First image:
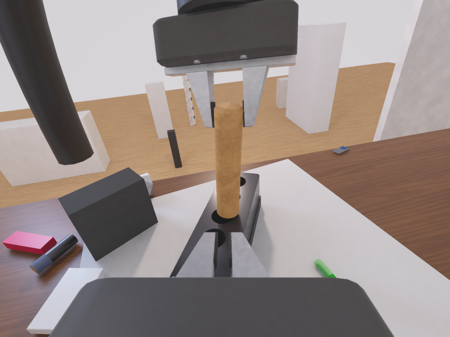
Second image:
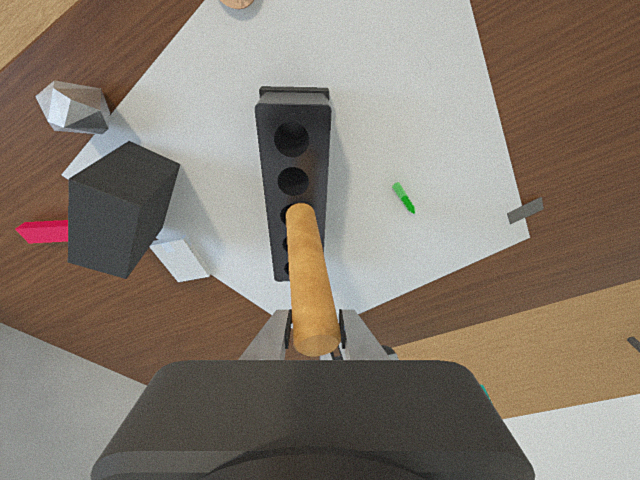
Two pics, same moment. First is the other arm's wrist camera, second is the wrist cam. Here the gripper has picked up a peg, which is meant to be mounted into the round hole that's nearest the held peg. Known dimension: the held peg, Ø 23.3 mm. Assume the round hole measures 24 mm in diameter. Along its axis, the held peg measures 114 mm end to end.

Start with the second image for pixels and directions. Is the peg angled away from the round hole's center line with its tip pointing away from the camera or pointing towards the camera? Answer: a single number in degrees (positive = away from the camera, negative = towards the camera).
0
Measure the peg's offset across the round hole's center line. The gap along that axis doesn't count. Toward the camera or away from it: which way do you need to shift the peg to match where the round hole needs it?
Away
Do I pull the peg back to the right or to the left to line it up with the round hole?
left
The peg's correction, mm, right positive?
-5 mm
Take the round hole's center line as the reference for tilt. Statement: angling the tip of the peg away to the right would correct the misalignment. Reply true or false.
true
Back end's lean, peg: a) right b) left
a
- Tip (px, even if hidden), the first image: [227, 211]
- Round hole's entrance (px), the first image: [222, 215]
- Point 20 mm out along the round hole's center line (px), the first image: [220, 201]
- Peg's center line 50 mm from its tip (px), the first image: [228, 172]
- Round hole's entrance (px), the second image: [294, 216]
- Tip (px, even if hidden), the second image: [300, 214]
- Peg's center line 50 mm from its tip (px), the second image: [306, 255]
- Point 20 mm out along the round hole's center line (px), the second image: [293, 230]
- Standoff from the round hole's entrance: 3 mm
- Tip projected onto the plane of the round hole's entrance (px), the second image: [300, 212]
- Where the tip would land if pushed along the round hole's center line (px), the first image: [228, 213]
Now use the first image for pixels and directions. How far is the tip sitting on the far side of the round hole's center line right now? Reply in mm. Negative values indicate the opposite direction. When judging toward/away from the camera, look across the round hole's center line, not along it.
+2
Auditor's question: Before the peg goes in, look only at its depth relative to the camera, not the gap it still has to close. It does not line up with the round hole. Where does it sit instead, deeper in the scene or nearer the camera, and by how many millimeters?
Deeper in the scene, 2 mm
